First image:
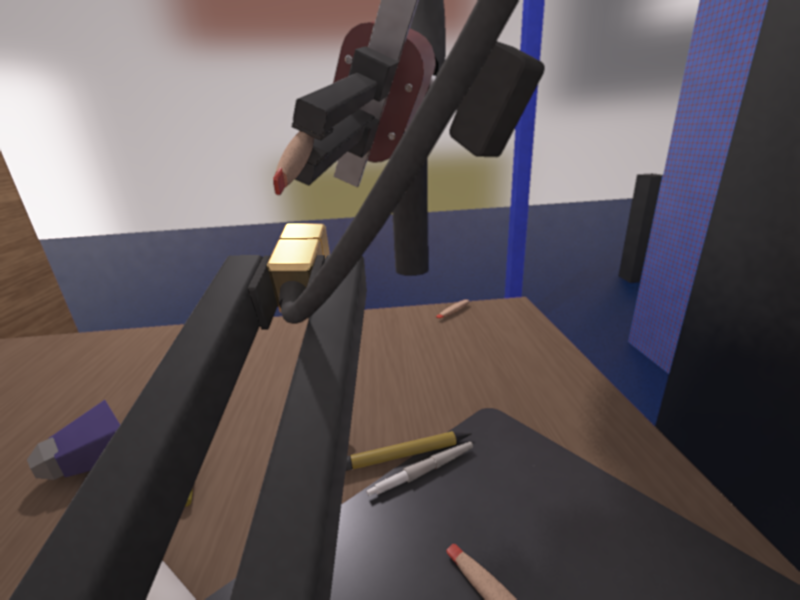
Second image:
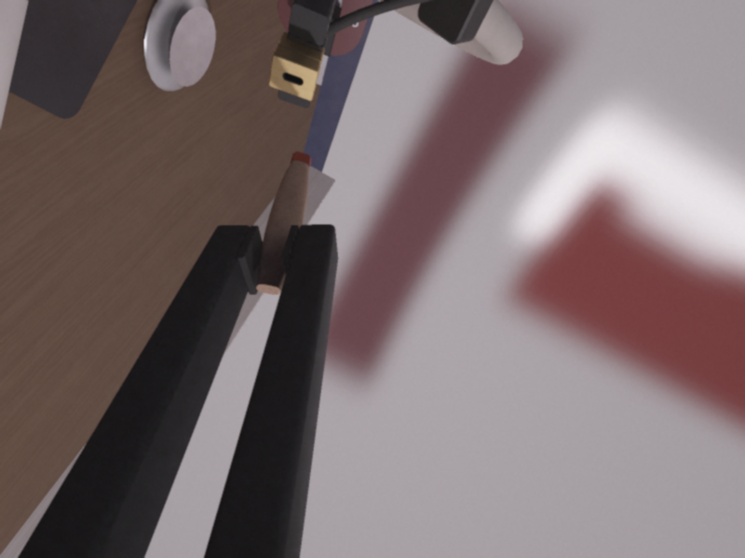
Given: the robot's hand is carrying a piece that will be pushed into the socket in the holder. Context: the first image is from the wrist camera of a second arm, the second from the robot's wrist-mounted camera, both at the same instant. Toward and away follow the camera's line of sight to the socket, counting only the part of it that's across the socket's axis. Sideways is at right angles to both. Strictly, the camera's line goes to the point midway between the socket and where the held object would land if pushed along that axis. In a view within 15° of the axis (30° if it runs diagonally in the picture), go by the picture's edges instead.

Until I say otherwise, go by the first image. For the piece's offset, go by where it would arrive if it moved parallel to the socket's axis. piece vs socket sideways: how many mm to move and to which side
19 mm, right

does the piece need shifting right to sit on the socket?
yes

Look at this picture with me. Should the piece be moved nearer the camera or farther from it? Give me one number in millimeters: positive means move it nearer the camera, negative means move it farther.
-1 mm

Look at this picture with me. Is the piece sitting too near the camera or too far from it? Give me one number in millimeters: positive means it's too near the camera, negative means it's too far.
+1 mm
